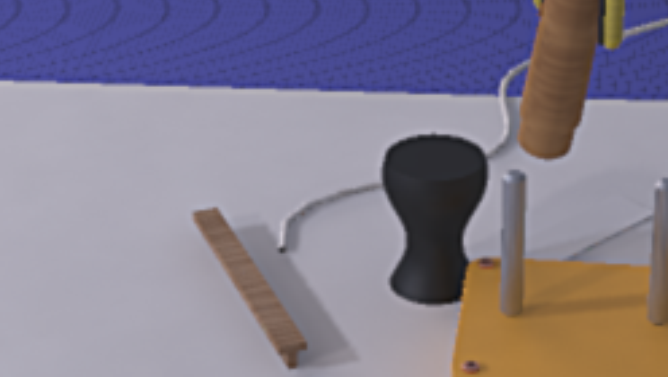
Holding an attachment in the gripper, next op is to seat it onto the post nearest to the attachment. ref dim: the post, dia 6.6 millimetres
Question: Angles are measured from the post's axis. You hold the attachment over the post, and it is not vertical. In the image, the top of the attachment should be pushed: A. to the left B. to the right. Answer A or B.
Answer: A

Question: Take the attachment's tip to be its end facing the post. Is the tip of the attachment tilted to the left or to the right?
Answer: The tip is tilted to the left.

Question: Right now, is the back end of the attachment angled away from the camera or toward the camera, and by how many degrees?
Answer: Toward the camera, 16 degrees

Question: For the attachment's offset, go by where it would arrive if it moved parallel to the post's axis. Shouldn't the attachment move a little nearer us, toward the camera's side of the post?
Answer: Yes

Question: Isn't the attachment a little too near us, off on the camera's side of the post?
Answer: No

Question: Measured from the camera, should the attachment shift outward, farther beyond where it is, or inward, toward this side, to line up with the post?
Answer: Inward

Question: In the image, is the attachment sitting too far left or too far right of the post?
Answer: Right

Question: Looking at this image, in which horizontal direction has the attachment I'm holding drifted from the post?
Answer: To the right.
